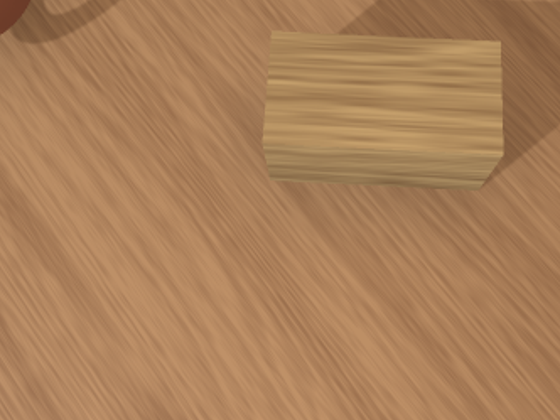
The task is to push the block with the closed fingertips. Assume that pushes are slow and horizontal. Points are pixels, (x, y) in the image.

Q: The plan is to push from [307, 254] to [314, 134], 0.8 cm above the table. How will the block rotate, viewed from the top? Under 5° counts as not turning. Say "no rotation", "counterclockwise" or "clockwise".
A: clockwise
